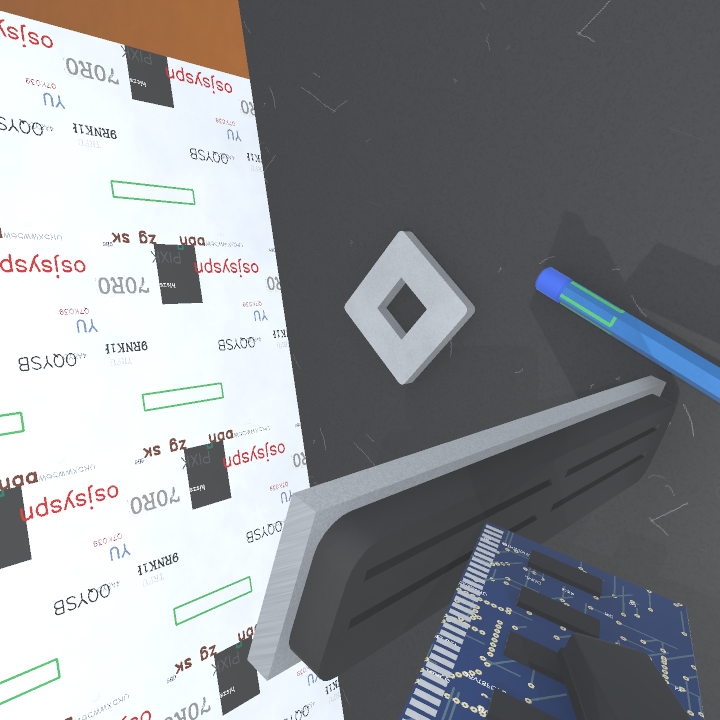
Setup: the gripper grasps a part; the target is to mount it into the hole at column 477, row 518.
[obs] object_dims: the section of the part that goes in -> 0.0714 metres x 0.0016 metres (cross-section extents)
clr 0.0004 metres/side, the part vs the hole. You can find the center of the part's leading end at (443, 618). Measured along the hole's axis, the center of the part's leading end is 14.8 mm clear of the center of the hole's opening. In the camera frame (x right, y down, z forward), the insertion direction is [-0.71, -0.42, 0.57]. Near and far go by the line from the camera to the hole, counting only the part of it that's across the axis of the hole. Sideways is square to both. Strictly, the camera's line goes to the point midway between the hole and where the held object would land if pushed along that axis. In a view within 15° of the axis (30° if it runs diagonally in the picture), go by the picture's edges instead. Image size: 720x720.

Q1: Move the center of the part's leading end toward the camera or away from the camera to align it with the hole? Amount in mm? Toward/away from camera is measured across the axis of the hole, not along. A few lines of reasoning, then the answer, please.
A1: Leading end at (443, 618), hole at (477, 518)
Gap along the axis ≈ 14.8 mm
Pushed straight in, it lands at (374, 563)
Its miss has a component of 59.0 px toward the camera
Scale that way ≈ 2.0 px/mm
Offset = 59.0 / 2.0 = 29.5 mm
Answer: 29.5 mm away
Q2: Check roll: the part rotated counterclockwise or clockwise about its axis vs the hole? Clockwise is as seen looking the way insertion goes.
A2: clockwise
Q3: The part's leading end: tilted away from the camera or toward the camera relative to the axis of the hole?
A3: toward
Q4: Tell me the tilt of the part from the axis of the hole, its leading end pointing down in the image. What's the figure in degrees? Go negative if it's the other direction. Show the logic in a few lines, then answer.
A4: Leading end at (443, 618)
10 mm back along its center line: (504, 647)
If it were straight, that would be at (495, 661)
The difference has a component of 14.6 px up in the image
At about 6.77 px/mm, that's 14.6 / 6.77 = 2.2 mm
Its back end leans asin(2.2 / 10) = 13° that way, so its leading end points down in the image
Answer: 13
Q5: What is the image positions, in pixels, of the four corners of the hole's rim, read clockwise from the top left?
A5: (369, 569), (554, 476), (551, 484), (365, 580)
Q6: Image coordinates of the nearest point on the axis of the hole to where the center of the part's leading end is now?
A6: (538, 560)
